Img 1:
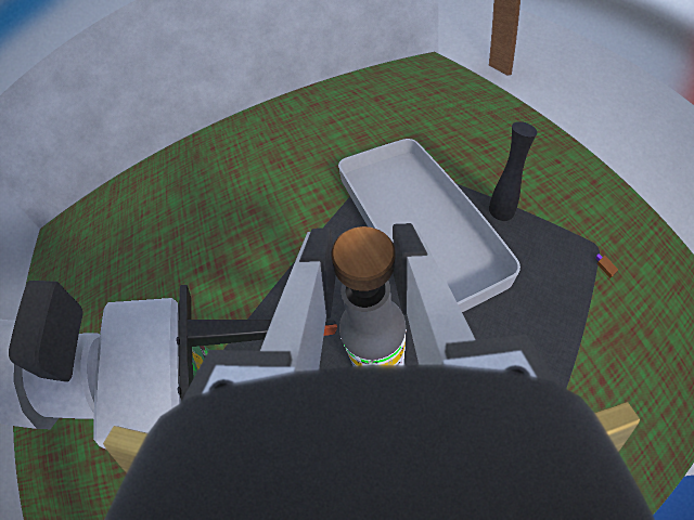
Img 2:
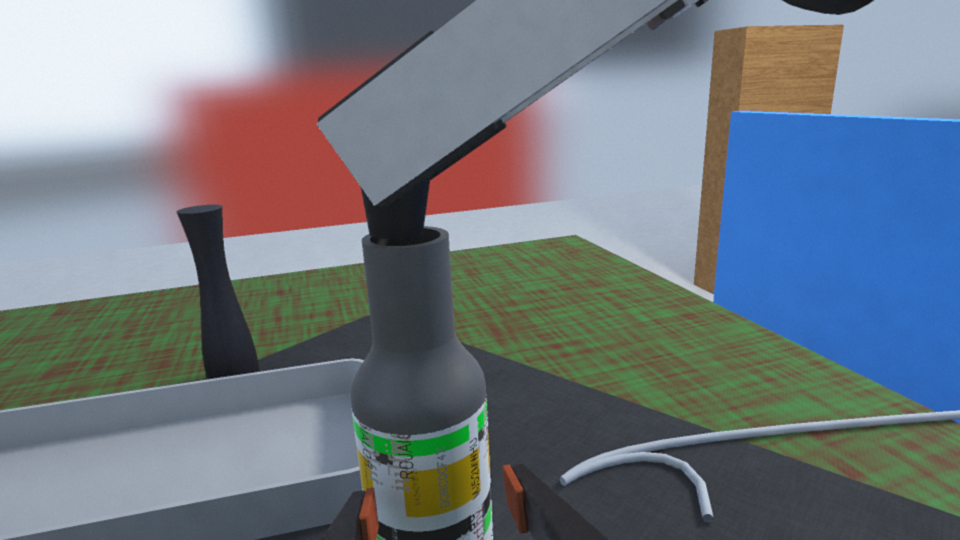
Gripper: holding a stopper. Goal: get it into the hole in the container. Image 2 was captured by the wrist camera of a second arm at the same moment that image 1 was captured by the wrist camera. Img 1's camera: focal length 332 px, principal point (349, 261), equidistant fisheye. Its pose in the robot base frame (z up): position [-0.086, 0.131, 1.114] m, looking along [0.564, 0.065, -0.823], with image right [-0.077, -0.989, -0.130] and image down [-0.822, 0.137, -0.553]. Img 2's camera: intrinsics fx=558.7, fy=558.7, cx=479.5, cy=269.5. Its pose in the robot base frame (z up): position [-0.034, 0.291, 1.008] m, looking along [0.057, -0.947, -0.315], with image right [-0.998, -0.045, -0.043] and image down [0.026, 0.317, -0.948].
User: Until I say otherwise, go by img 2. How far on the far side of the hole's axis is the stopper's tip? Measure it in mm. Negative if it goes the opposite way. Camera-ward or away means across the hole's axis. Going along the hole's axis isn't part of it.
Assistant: 0.6
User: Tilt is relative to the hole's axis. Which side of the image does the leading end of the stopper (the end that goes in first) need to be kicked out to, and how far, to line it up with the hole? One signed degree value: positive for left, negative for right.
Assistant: -3.8°
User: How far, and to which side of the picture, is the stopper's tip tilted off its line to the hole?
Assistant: 3.8° to the left
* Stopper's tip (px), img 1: (364, 284)
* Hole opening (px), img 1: (365, 289)
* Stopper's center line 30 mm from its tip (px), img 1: (363, 252)
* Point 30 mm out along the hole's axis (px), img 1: (359, 255)
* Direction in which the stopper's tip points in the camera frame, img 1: [0.06, 0.51, 0.86]
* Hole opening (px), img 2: (405, 236)
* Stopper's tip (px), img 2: (396, 233)
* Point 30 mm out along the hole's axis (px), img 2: (396, 129)
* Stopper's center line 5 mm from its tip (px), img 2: (395, 216)
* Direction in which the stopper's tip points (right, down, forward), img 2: [-0.01, 0.97, 0.26]
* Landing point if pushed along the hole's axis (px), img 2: (396, 236)
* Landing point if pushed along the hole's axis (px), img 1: (365, 284)
